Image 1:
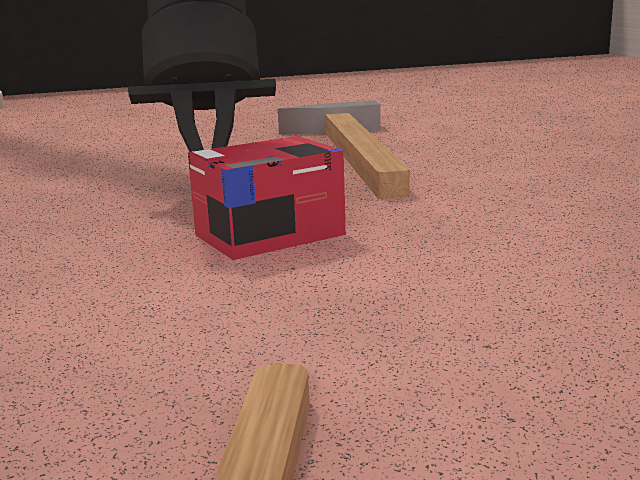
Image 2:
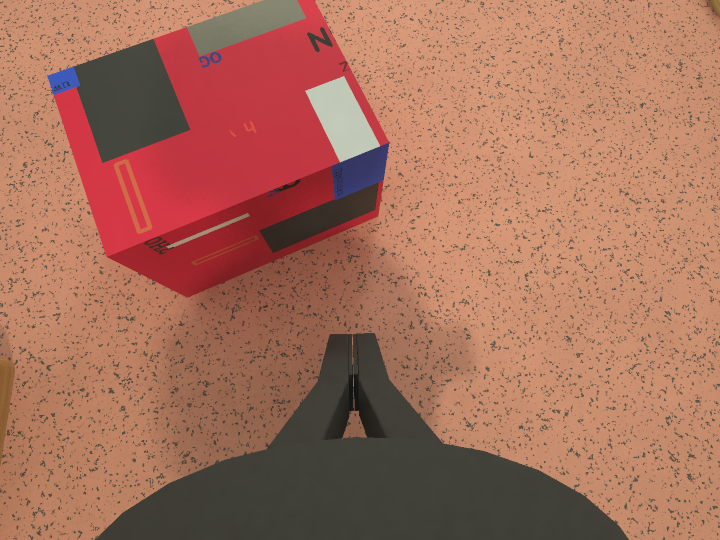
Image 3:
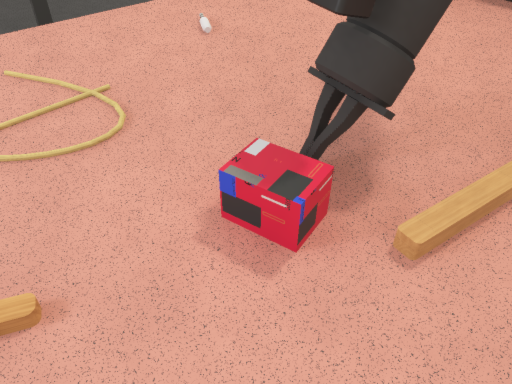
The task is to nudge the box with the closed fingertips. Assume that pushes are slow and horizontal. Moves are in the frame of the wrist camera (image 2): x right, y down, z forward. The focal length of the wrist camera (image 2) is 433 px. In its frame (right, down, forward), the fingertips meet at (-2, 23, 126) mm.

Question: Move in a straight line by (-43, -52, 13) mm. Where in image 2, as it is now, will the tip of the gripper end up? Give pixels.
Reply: (220, 179)

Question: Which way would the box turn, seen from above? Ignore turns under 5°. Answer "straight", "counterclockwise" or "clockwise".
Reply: clockwise

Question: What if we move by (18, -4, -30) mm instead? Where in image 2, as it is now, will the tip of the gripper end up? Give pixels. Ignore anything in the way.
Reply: (432, 359)

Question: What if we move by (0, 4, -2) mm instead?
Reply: (352, 366)

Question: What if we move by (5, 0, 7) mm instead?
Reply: (369, 346)

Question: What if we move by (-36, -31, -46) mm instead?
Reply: (154, 231)

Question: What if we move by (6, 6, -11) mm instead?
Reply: (375, 381)
